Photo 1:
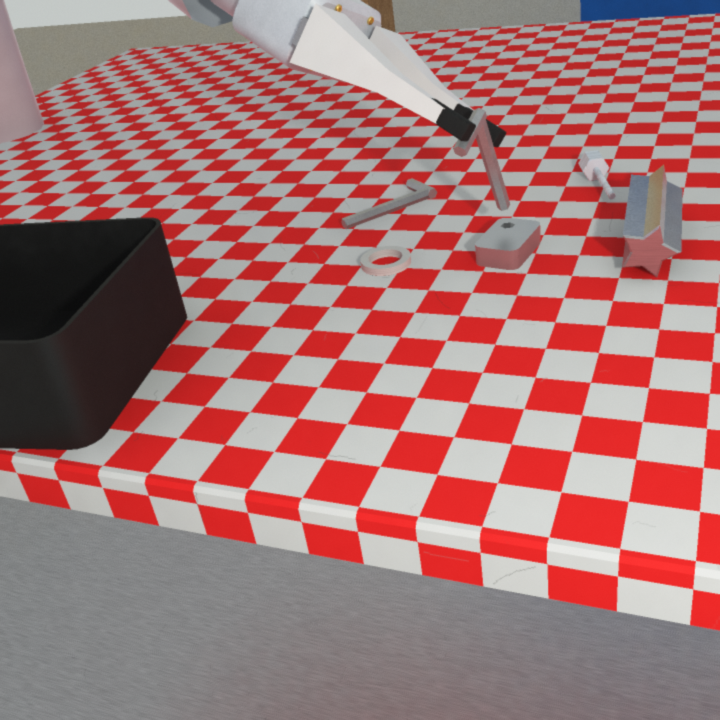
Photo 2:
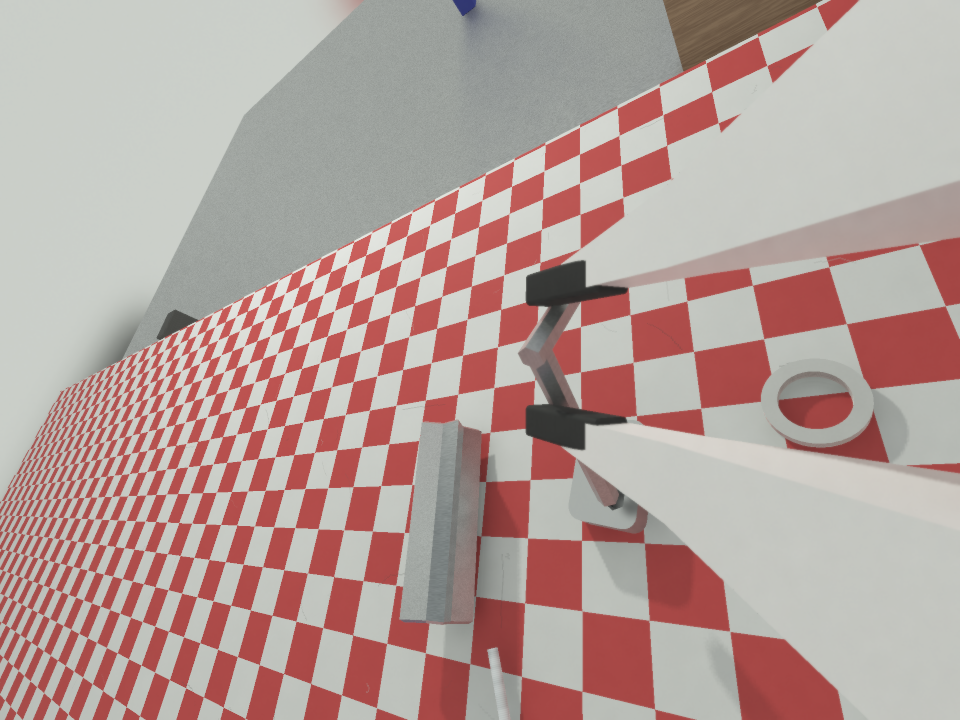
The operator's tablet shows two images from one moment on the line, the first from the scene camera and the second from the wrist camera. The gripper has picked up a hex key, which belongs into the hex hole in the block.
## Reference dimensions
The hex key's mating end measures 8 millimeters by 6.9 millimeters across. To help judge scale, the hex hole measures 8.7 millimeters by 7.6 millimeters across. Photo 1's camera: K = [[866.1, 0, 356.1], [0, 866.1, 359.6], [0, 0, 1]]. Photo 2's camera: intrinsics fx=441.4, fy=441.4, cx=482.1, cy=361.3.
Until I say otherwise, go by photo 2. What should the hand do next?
Tilt the hex key's tail end 24 degrees down in the image and 8 degrees toward the camera, pivoting on its tip. Move the hex key 0.6 mm up in the image and 2.7 mm away from the camera. Then push it straight in.

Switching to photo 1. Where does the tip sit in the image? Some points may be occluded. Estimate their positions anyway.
(504, 206)

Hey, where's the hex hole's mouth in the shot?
(507, 225)

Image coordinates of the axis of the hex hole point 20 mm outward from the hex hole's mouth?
(506, 194)

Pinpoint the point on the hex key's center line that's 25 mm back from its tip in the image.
(495, 177)

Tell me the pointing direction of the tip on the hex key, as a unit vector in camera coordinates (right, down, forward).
[0.33, 0.54, 0.77]

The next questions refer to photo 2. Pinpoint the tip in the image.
(608, 498)

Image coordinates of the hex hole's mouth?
(614, 498)

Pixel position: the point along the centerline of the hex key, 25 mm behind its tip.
(587, 453)

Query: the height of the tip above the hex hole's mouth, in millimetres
11.5 mm

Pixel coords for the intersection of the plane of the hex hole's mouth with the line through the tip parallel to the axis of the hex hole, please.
(619, 503)

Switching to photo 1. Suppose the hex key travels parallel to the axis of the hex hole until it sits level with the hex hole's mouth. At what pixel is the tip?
(504, 224)

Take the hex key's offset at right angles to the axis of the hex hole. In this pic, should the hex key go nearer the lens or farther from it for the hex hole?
Nearer

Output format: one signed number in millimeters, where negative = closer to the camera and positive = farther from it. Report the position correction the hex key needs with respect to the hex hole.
-2.2
